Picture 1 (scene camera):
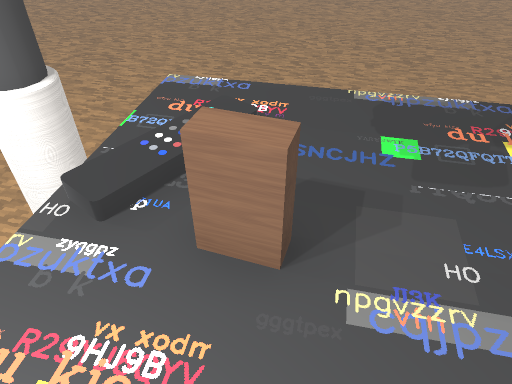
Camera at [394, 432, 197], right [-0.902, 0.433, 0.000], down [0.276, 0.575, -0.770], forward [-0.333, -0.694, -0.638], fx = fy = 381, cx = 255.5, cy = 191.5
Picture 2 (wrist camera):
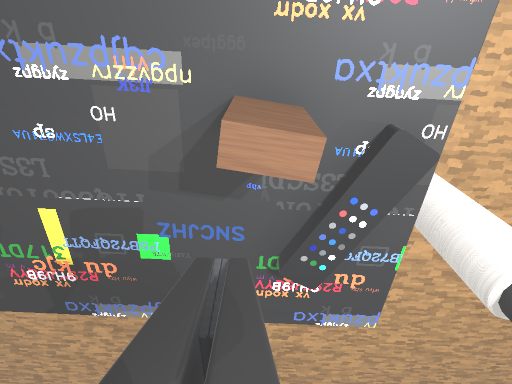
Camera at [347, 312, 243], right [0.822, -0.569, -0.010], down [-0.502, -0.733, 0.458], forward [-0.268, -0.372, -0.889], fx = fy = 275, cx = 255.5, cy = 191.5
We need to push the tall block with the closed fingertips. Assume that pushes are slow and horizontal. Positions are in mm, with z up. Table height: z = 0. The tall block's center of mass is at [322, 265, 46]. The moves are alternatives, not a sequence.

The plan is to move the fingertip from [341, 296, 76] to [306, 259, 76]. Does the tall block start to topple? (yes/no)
yes

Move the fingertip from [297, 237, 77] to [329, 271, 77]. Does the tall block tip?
Yes.

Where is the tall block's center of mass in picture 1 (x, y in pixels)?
[243, 192]
